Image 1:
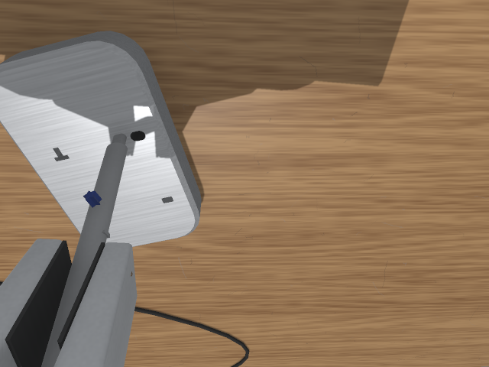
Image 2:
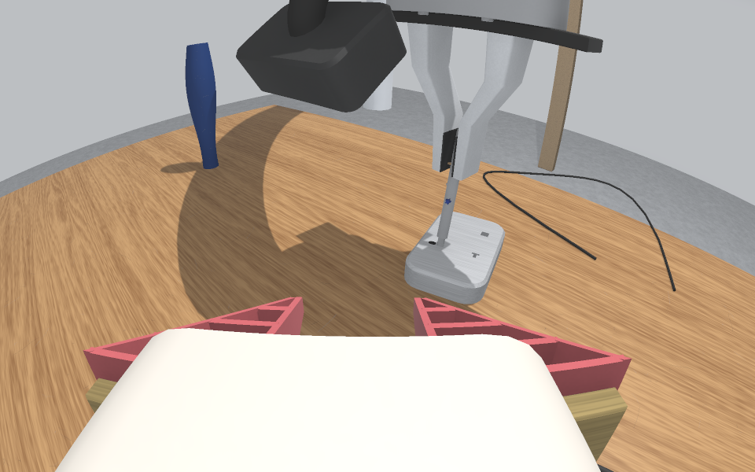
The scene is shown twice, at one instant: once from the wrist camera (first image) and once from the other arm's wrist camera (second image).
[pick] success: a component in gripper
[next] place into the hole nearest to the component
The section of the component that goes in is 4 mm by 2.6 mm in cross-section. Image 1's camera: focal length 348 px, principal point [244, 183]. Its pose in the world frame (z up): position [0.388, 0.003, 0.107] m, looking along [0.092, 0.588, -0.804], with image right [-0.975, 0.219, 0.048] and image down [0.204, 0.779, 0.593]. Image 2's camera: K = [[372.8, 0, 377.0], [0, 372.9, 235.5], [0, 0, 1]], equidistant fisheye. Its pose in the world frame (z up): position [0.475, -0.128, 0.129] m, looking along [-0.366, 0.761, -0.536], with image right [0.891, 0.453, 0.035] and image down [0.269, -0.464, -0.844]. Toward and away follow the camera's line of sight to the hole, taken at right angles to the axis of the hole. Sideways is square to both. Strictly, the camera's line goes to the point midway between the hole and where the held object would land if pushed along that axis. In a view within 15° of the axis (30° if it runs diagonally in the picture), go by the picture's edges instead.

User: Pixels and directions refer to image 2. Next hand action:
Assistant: Swing the component's rear end 3° left and 10° toward the camera, pivoting on its tip. Move the component 5 mm left and 2 mm away from the camera. Then slide it straight in.

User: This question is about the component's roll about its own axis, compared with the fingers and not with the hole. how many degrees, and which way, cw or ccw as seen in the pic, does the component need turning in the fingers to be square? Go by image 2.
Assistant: 20° cw

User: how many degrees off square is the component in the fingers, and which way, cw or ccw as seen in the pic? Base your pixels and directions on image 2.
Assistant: 20° ccw

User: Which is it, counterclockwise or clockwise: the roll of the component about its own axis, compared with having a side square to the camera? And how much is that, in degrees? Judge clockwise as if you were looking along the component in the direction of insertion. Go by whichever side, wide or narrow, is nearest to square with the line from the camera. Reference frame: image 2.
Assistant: Hard to tell from this view: probably between 57° clockwise and 4° counterclockwise. I'd look again from closer, or from another side.
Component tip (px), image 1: [120, 137]
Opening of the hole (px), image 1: [137, 136]
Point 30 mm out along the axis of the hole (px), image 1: [112, 198]
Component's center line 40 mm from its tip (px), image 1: [89, 251]
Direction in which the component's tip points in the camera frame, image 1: [-0.07, -0.73, 0.68]
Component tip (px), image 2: [440, 245]
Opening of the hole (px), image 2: [432, 242]
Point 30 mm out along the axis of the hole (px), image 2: [438, 196]
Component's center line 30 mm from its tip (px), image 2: [450, 195]
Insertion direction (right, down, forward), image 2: [-0.03, 0.84, 0.54]
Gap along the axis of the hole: 0 mm
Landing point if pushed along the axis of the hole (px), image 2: [440, 246]
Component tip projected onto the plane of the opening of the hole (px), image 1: [120, 136]

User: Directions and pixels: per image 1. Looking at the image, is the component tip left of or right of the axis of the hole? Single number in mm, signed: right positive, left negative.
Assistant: -4

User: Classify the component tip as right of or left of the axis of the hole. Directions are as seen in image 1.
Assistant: Left
